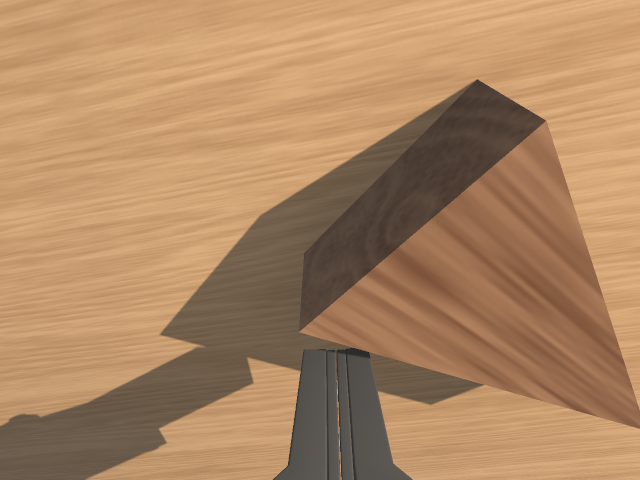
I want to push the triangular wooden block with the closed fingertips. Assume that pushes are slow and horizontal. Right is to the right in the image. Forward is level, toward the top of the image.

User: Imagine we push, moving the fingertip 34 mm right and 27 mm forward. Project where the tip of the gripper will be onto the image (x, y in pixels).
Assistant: [488, 304]

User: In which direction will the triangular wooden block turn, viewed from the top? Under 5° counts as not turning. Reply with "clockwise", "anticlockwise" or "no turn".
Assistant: clockwise
